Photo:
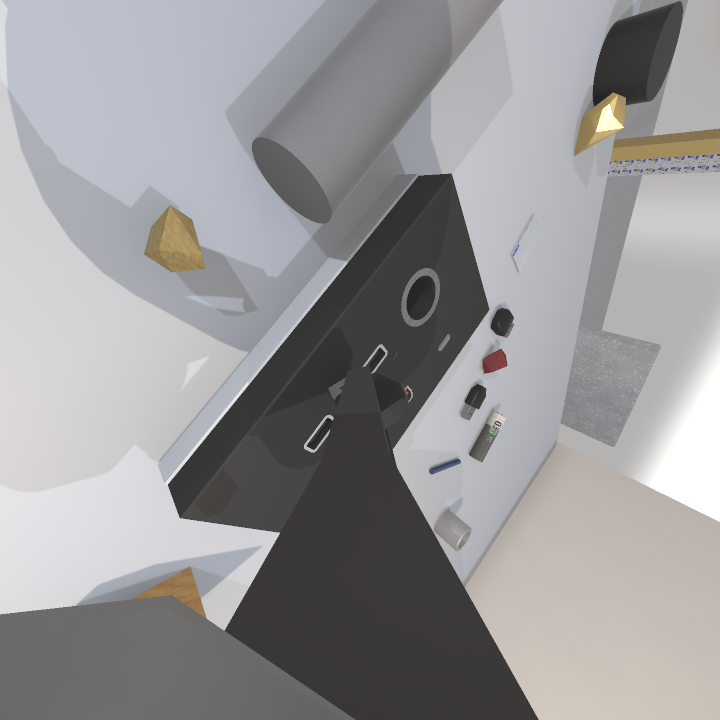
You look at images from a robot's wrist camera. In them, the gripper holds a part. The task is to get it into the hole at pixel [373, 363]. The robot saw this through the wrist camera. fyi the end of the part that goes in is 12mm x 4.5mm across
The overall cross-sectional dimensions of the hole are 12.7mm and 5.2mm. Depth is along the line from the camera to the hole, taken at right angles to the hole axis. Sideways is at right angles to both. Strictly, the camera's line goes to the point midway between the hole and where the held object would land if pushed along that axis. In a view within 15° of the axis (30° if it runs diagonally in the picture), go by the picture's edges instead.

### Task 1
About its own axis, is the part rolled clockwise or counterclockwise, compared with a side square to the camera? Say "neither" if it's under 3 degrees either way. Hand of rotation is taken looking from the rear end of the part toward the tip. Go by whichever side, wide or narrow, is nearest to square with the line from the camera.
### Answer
clockwise

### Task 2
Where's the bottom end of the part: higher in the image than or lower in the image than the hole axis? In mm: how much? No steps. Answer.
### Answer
12 mm lower

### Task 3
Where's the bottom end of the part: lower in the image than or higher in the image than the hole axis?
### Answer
lower

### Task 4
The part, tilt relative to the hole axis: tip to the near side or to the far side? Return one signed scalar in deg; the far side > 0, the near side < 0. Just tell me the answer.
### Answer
17

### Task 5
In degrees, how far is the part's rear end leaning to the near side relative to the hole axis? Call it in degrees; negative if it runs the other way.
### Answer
17

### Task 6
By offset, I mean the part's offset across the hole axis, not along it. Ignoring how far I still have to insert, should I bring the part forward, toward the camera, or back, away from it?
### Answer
I should bring it back.

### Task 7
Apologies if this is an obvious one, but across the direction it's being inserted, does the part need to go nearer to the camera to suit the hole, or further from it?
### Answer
further

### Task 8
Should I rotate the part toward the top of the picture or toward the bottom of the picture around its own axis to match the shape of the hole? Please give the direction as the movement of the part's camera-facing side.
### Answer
down

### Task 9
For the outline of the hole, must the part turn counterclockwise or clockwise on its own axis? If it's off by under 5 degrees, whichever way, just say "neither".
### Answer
counterclockwise
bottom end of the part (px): (344, 384)
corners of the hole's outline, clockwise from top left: (380, 346), (385, 353), (366, 379), (360, 373)
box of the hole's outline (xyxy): [360, 346, 385, 379]
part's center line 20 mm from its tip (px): (372, 401)
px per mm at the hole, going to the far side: 1.7
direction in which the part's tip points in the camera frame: [-0.48, -0.19, 0.86]
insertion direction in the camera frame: [-0.65, -0.35, 0.67]
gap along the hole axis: 1 mm
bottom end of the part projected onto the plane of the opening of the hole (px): (341, 383)
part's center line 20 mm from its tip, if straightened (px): (383, 410)
